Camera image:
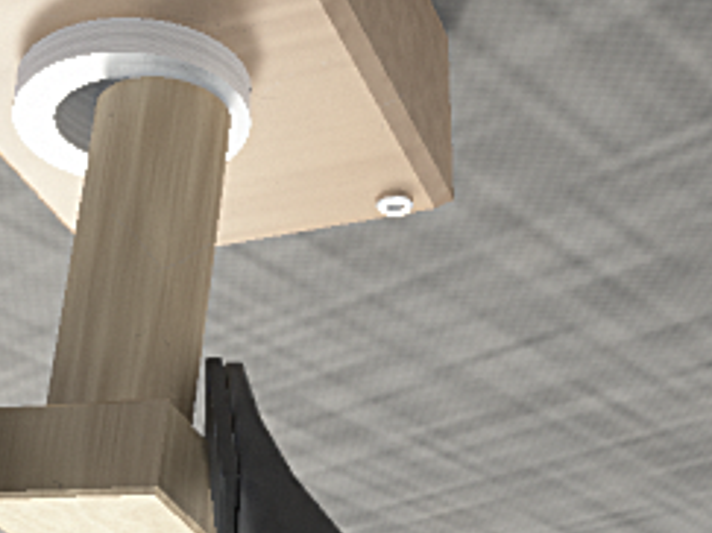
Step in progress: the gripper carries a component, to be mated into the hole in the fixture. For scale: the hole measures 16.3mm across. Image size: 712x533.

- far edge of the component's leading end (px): [161, 151]
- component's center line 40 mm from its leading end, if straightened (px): [145, 479]
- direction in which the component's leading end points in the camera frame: [0.14, -0.90, 0.42]
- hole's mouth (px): [131, 122]
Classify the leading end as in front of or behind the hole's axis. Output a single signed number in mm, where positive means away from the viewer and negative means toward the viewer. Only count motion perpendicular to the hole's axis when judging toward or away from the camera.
-3
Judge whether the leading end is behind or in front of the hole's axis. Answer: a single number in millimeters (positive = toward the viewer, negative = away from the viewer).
3
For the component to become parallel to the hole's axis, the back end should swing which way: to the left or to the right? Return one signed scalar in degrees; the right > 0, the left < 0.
5
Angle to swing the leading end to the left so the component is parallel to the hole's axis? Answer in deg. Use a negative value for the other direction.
5
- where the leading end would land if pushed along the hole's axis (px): [164, 109]
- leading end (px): [163, 115]
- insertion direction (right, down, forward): [0.05, -0.90, 0.43]
